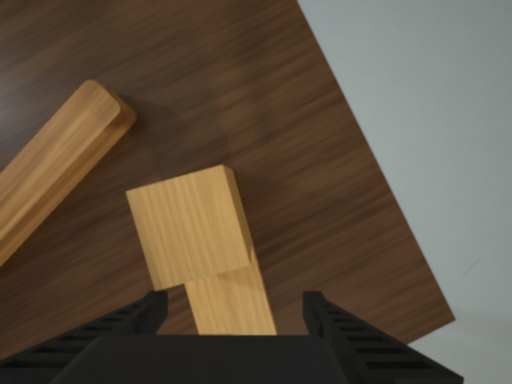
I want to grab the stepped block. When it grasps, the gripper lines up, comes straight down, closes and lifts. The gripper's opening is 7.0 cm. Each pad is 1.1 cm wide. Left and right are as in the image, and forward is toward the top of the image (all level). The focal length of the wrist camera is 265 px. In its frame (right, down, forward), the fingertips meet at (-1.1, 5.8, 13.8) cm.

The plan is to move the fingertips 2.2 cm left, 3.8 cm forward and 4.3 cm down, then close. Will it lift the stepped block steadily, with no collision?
Yes

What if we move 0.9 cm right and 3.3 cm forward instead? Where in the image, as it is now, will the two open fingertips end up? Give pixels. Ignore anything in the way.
(184, 240) and (319, 241)

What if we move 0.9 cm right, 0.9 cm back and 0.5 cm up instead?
(182, 324) and (321, 324)

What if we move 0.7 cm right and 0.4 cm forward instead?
(182, 295) and (316, 296)
